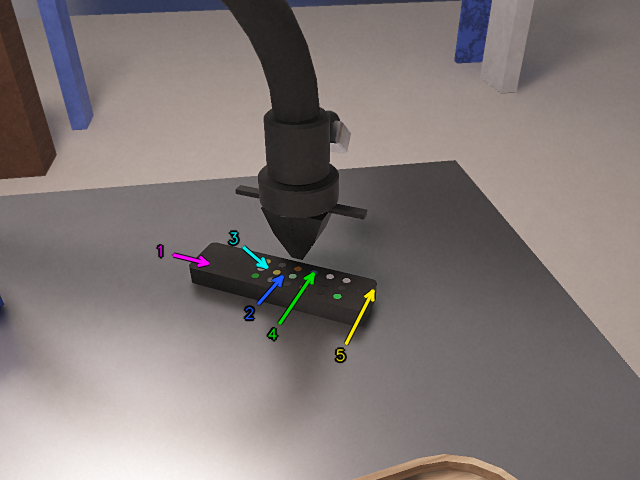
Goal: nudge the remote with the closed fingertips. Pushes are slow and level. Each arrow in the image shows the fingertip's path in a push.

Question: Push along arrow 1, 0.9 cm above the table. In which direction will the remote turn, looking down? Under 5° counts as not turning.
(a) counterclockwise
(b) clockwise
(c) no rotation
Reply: c
